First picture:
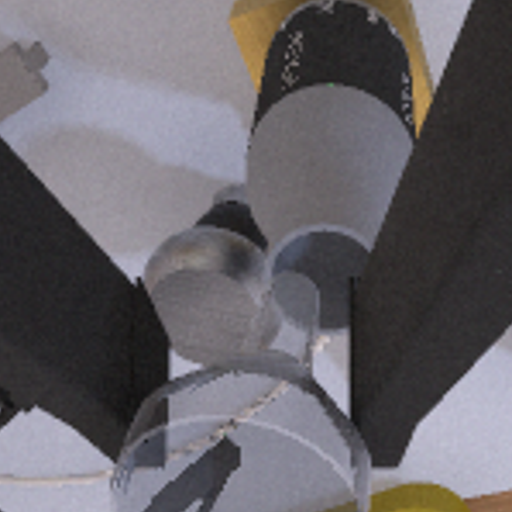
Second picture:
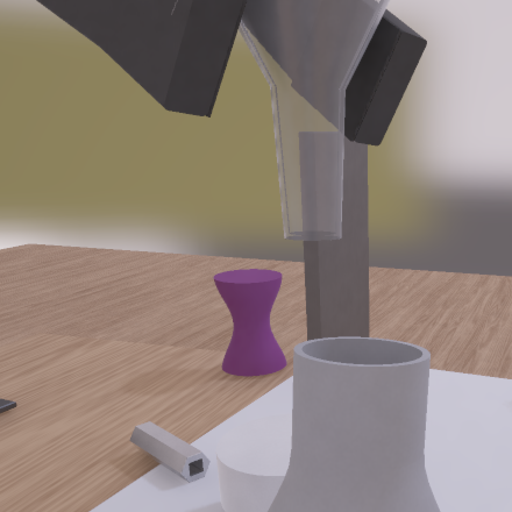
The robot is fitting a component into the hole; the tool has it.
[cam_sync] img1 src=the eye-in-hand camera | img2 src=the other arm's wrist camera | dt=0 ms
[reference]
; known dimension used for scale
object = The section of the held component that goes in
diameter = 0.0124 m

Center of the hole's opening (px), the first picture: (325,282)
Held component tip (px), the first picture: (292,297)
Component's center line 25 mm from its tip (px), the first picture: (271,382)
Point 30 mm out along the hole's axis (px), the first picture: (320,374)
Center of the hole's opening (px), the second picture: (362,350)
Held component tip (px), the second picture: (313,237)
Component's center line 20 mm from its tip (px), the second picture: (309,118)
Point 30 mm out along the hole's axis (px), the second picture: (370,179)
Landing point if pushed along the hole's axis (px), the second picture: (310,345)
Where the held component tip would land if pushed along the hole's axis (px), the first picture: (298,241)
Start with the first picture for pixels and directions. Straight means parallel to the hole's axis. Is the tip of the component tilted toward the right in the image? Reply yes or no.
yes
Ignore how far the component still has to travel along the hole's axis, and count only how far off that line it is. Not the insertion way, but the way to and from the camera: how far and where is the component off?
8.0 mm too close to the camera
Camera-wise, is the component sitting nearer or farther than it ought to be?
nearer
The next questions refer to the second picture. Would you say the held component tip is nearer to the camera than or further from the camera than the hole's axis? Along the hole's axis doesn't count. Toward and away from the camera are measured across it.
Further
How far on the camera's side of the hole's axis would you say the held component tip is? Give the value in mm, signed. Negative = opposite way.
-3.0
